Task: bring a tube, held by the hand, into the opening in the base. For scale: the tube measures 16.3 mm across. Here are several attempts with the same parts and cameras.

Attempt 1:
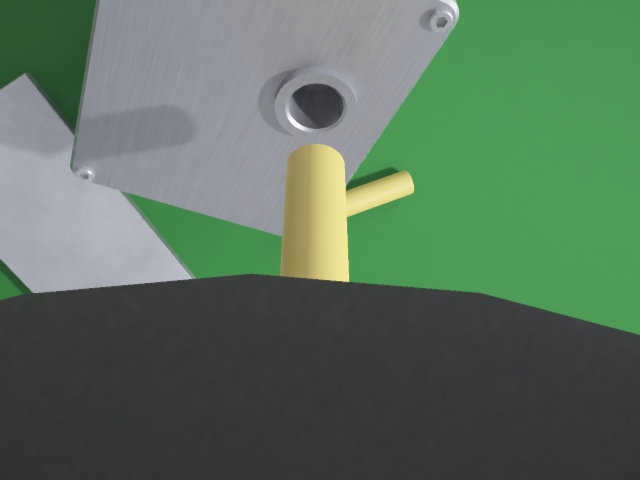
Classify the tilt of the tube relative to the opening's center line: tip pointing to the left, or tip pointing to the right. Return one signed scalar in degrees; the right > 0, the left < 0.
0

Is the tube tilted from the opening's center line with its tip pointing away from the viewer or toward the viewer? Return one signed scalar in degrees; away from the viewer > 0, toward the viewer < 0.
0

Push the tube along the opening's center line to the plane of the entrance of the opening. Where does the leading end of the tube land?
[315, 108]

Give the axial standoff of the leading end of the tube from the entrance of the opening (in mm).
25.6 mm

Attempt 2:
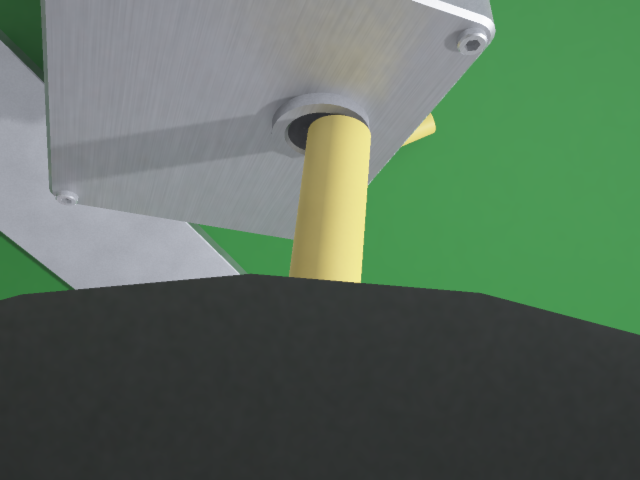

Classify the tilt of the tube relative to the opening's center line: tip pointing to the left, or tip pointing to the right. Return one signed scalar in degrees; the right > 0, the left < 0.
6

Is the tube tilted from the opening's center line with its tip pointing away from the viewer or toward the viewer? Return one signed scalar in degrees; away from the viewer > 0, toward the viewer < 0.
0

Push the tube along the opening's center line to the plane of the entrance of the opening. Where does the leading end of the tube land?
[339, 132]

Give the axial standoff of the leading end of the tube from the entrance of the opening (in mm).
1.0 mm

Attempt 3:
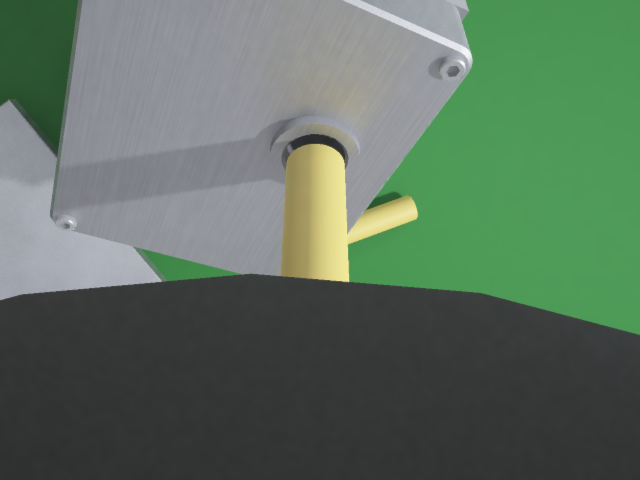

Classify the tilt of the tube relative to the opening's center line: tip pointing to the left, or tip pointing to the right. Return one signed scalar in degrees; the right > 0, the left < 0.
0

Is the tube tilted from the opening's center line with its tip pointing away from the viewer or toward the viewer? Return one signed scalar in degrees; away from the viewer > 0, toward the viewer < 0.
0

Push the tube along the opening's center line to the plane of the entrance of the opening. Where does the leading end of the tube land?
[315, 159]

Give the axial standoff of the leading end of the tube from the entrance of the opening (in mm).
2.8 mm

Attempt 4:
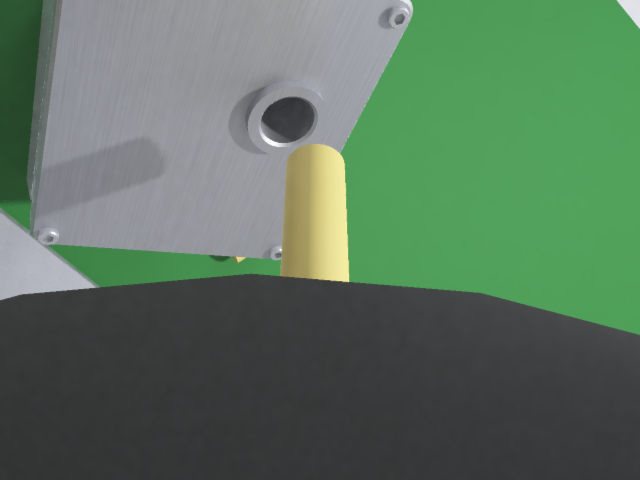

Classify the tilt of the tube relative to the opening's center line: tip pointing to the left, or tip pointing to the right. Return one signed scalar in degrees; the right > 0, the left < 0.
16

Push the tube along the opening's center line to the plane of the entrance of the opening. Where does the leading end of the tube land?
[293, 115]

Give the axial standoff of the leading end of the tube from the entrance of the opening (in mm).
24.4 mm

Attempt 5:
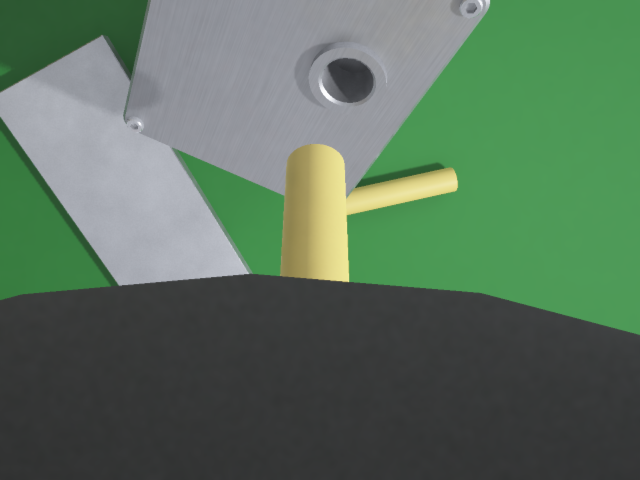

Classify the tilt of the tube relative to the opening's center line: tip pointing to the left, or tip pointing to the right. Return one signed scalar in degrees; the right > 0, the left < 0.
-9

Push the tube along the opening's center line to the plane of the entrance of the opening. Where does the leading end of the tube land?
[337, 79]

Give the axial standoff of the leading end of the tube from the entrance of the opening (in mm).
41.5 mm
